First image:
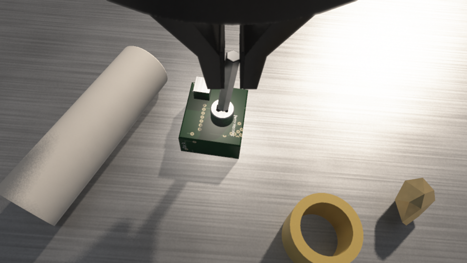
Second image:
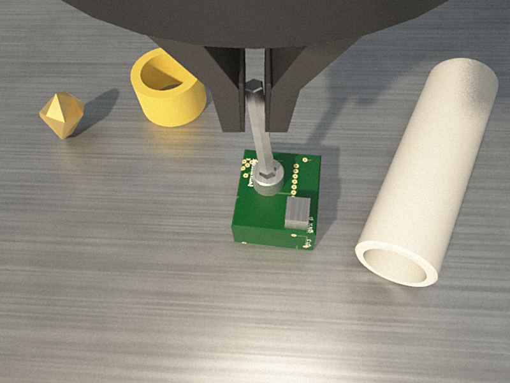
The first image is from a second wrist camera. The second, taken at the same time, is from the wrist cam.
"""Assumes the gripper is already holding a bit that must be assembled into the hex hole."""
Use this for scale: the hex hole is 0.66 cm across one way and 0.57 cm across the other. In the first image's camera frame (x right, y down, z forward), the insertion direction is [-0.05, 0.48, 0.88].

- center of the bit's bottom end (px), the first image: [223, 106]
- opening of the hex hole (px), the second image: [267, 171]
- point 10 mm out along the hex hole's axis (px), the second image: [267, 155]
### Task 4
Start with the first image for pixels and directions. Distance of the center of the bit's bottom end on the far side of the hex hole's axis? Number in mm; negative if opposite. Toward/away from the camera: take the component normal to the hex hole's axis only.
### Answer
-0.1
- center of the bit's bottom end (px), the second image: [267, 168]
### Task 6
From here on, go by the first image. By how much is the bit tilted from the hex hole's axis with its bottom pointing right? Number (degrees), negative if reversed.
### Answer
-4
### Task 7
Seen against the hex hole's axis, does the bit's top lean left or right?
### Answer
right
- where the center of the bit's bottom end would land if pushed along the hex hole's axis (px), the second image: [267, 171]
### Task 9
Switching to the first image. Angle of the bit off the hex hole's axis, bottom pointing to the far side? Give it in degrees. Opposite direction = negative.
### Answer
5
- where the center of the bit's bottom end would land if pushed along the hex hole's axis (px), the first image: [222, 108]
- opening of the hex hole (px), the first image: [222, 108]
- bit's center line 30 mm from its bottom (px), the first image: [230, 69]
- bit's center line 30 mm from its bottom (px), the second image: [257, 106]
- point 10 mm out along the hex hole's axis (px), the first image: [222, 95]
